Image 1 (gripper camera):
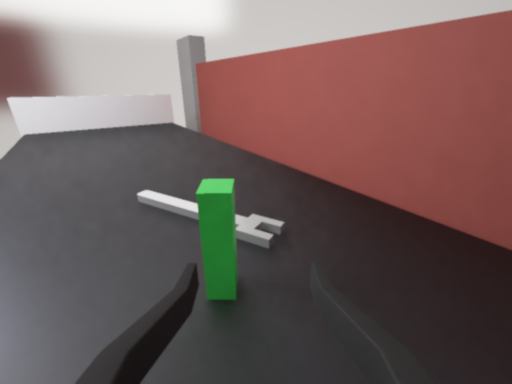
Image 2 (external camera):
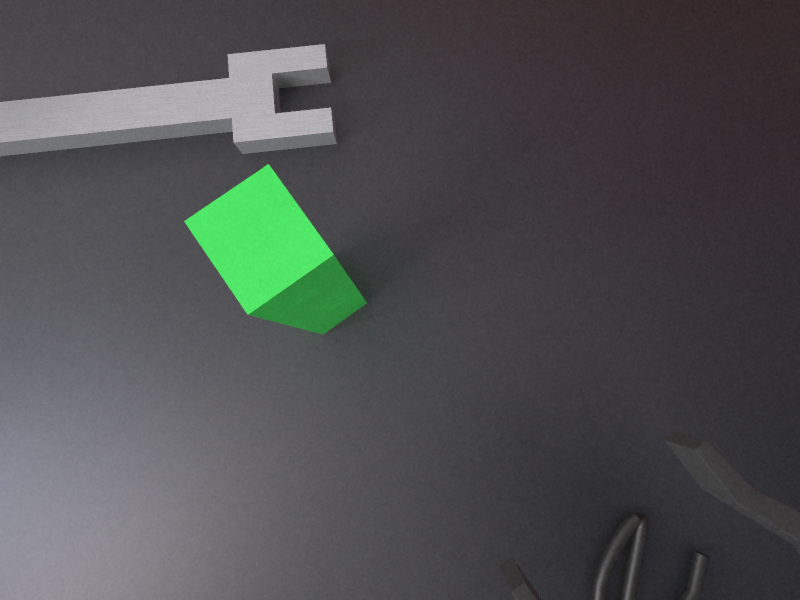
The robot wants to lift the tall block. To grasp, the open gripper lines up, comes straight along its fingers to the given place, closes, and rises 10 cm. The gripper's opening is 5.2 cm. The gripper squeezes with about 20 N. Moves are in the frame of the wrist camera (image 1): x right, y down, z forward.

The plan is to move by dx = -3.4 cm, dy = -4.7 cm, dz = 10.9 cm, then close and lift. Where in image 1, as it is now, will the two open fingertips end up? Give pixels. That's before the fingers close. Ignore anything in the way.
(188, 181) and (245, 181)

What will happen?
It's held firmly, and lifts cleanly.

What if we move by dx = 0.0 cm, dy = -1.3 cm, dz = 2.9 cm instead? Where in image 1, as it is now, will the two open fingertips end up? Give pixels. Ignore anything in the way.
(209, 235) and (299, 234)

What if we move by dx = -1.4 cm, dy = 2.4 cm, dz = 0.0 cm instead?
(167, 327) and (280, 326)
